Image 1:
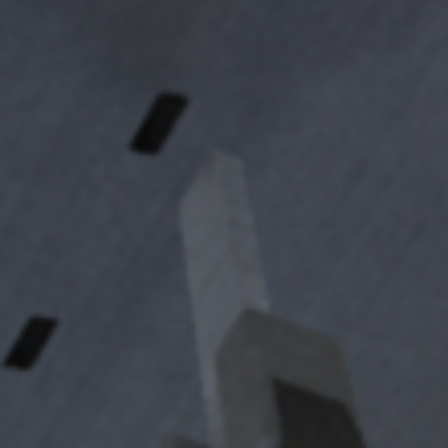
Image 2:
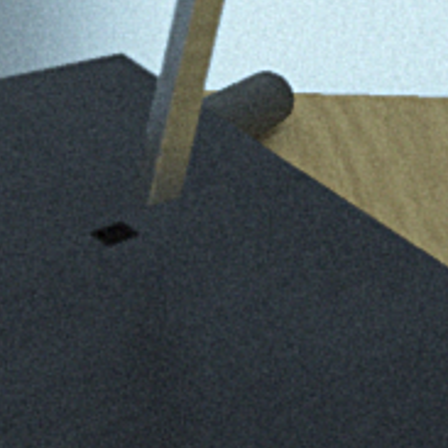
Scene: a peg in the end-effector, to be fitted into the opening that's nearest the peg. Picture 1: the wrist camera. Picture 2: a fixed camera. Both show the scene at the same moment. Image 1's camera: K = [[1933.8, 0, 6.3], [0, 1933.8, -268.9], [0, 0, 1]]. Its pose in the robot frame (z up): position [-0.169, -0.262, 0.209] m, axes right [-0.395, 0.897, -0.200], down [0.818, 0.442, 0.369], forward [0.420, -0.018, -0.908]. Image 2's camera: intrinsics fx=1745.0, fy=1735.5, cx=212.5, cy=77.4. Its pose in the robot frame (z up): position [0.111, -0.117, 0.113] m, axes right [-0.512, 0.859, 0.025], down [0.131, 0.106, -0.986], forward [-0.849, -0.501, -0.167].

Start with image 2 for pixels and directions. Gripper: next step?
Tilt the peg's rear end 10° right and 10° to the near side, pivoting on its leading end. Shift the peg 3 mm left and 1 mm to the far side. Then guide it straight in.
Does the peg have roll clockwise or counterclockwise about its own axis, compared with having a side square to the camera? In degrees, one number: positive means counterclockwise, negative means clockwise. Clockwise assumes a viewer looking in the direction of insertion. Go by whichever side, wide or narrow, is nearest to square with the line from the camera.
-30
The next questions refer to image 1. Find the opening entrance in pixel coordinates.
(158,124)
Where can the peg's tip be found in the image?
(209,185)
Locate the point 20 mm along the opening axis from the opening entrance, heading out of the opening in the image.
(217,286)
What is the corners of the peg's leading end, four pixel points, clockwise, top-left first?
(213,148), (242,160), (206,220), (177,209)
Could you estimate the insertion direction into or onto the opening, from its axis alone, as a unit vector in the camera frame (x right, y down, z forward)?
[-0.19, -0.52, 0.83]
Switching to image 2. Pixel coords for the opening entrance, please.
(114,233)
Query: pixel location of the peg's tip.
(155,197)
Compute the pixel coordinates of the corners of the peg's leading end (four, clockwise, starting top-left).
(130,197), (161,190), (180,198), (149,204)
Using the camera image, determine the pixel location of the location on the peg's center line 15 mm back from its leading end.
(182,83)
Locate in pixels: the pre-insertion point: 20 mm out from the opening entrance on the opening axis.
(172,100)
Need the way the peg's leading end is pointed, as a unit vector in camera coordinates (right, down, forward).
[-0.22, 0.96, 0.19]
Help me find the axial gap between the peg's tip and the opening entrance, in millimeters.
7
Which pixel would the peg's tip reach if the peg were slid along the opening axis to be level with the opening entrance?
(134,246)
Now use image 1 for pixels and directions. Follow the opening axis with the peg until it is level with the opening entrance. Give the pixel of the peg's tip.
(188,128)
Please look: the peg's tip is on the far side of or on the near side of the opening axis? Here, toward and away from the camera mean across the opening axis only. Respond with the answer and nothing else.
far side
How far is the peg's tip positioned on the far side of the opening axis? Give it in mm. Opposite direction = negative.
+2
